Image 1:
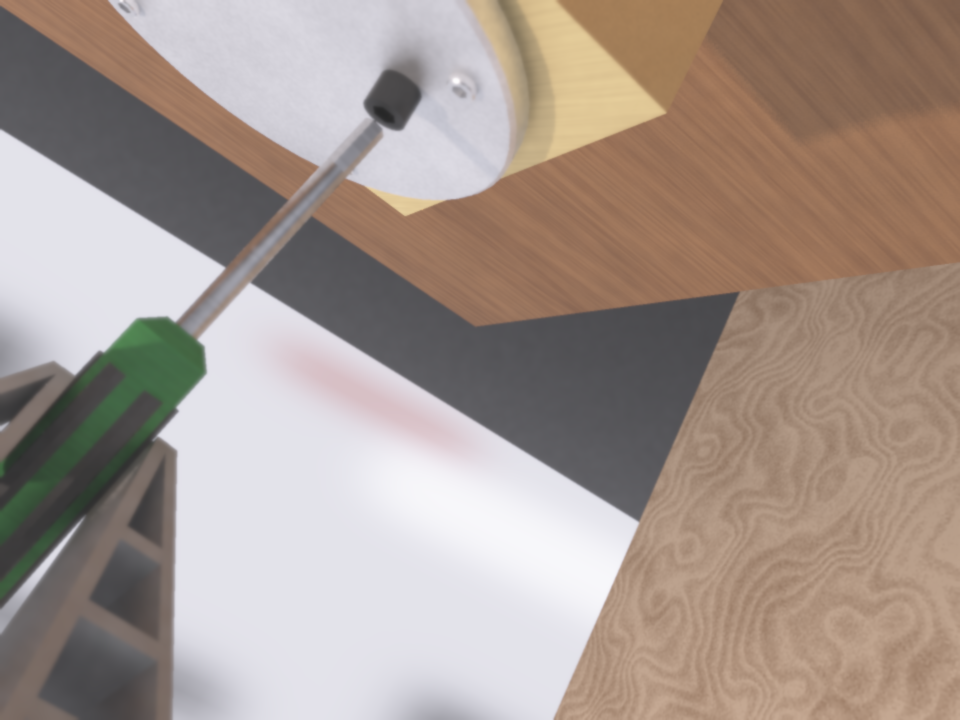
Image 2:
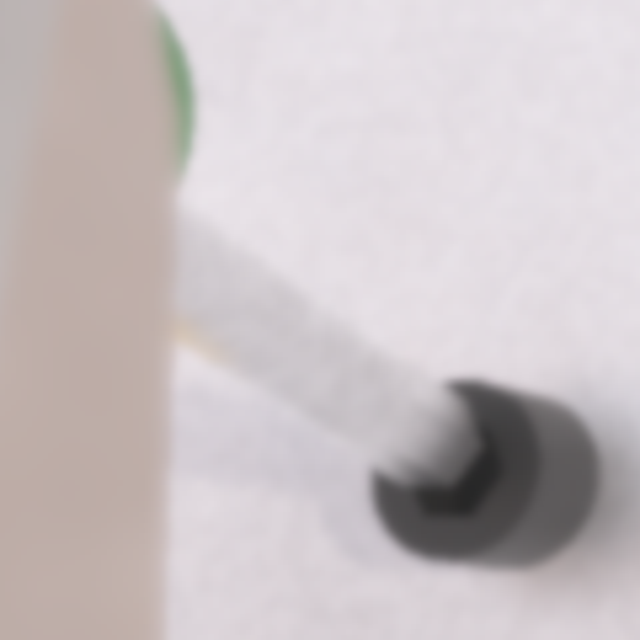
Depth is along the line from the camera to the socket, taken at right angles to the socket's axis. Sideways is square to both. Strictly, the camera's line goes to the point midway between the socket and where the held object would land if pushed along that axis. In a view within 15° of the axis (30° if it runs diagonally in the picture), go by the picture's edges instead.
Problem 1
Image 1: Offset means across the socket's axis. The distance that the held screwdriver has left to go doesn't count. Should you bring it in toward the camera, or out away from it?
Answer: In toward the camera
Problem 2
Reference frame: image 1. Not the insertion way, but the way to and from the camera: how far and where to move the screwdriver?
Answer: 0.9 mm closer to the camera
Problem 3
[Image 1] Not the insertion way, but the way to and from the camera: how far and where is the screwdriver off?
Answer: 0.9 mm too far from the camera
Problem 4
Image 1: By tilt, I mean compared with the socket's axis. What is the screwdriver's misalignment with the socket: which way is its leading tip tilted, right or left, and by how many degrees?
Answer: Right, 10 degrees
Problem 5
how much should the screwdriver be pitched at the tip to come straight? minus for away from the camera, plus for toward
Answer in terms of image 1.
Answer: -5°
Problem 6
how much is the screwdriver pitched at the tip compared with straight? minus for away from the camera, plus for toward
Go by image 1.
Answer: +5°
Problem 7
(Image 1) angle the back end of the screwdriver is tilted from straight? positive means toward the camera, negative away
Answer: -5°
